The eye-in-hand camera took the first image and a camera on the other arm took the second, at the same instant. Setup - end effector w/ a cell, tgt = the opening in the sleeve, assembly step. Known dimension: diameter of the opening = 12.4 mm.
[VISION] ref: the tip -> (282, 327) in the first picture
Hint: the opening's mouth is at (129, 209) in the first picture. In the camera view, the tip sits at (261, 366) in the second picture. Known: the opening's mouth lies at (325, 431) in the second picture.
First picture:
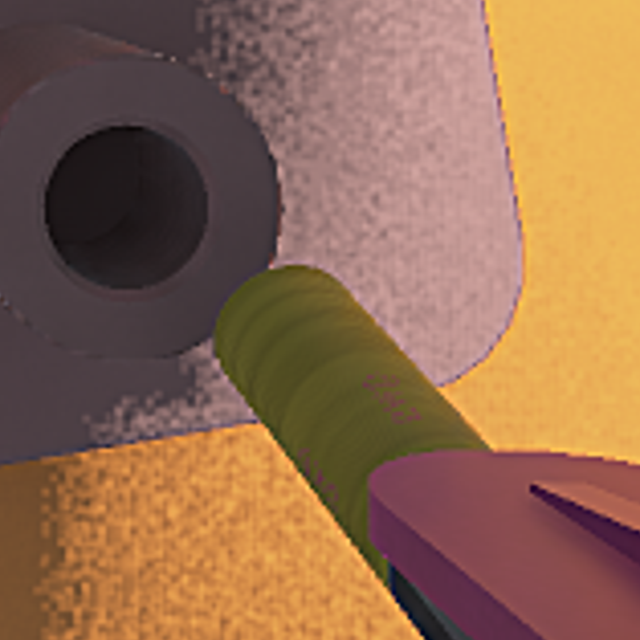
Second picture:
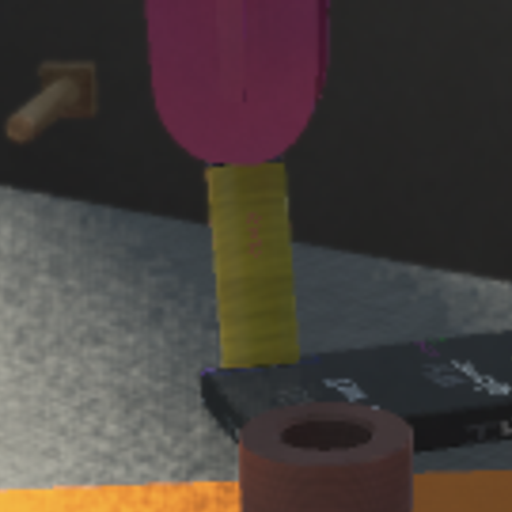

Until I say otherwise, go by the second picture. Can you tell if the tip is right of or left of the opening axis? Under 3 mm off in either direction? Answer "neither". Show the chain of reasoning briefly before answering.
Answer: Tip at (261, 366), opening at (325, 431)
Gap along the axis ≈ 6.3 mm
Pushed straight in, it lands at (262, 410)
Its miss has a component of 62.6 px left
Scale that way ≈ 7.41 px/mm
Offset = 62.6 / 7.41 = 8.4 mm
Answer: Left
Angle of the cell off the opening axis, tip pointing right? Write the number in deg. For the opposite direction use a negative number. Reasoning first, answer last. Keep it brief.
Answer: Tip at (261, 366)
20 mm back along its center line: (249, 218)
If it were straight, that would be at (257, 222)
The difference has a component of 8.9 px left
At about 7.52 px/mm, that's 8.9 / 7.52 = 1.2 mm
Its tail end leans asin(1.2 / 20) = 3° that way, so its tip points right
Answer: +3
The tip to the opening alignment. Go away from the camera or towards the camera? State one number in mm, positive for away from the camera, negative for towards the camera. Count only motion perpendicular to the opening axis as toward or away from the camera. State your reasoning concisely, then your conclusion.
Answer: The second picture: tip at (261, 366), opening at (325, 431)
The first picture: tip at (282, 327), opening at (129, 209)
Let g be the gap along the axis, d the offset away from the second picture's camera, and s the offset to the right in the second picture
s ≈ -8.4 mm
In the second picture it looks 8.8 mm out along the axis: 0.93 g + 0.36 d + 0.01 s = 8.8
In the first picture it looks 1.3 mm across the axis (down is positive): 0.79 d + 0.62 s = 1.3
Solving: g = 6.4 mm, d = 8.2 mm
Answer: -8.2
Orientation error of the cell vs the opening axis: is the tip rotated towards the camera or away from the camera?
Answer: Towards
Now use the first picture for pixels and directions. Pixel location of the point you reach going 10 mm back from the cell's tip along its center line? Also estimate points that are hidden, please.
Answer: (345, 403)
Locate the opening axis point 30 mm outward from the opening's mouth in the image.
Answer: (265, 295)
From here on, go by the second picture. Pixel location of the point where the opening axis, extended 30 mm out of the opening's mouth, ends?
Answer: (323, 208)
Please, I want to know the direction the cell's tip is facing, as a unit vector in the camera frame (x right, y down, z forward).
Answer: [0.08, 0.99, 0.09]
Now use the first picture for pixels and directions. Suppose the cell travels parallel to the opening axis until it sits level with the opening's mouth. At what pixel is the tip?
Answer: (253, 308)
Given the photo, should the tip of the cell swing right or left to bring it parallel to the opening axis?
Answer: Right
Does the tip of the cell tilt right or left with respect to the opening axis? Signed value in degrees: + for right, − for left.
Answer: -5
